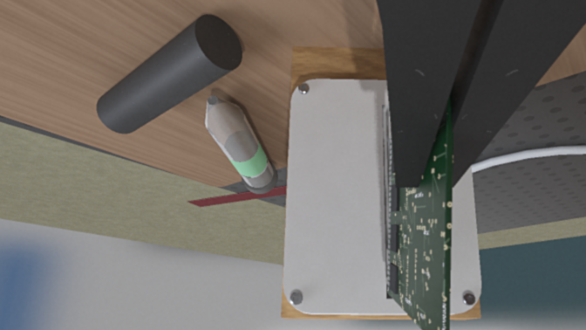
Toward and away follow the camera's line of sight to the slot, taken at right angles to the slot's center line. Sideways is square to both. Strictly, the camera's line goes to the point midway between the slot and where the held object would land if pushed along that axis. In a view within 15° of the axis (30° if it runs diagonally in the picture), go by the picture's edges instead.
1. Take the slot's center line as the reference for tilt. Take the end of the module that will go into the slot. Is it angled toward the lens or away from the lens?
Away from the lens
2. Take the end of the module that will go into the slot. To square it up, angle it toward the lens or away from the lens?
Toward the lens
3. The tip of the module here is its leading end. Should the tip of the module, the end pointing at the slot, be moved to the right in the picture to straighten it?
Yes
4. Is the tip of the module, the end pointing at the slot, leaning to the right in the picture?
No
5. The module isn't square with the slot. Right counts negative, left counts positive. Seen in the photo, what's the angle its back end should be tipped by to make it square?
8°
